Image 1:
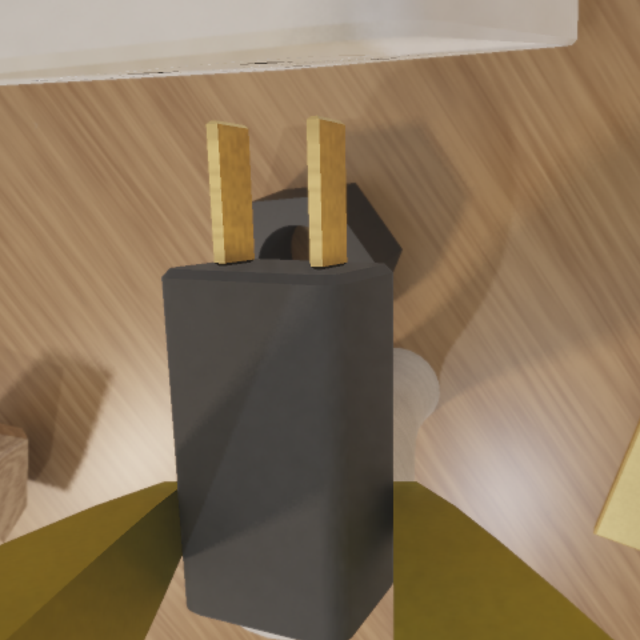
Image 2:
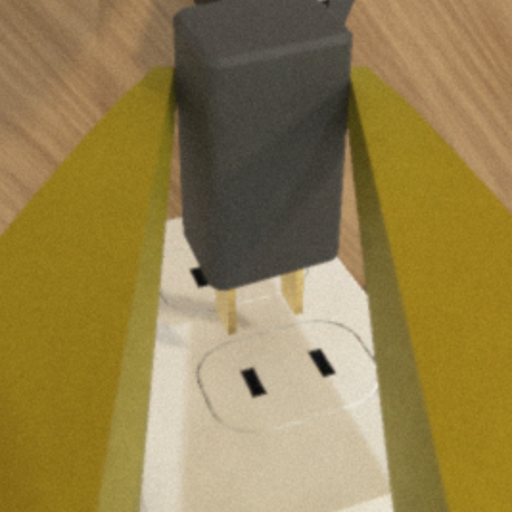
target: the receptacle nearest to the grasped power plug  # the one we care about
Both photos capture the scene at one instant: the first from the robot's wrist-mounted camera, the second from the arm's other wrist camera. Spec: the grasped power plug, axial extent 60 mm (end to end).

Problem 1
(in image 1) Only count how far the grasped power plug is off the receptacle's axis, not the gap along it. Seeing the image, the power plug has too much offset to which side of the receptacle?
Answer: The right
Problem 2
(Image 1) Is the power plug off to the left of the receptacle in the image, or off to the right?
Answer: It's off to the right.
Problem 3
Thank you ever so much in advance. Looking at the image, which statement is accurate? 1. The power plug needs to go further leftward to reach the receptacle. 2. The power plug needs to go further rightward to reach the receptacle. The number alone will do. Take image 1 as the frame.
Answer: 1
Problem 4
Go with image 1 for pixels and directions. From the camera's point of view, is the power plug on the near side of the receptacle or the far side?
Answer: The far side.
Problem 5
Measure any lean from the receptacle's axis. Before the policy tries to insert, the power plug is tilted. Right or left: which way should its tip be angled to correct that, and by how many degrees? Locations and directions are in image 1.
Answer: Left, 5.9 degrees
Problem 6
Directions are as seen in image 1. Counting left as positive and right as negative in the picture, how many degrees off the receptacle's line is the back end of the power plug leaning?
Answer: 5.9°
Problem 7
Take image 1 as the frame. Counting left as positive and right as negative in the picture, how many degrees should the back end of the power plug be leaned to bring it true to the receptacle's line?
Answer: -5.9°
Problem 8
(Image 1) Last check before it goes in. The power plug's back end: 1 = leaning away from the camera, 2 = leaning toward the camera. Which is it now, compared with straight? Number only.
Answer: 2
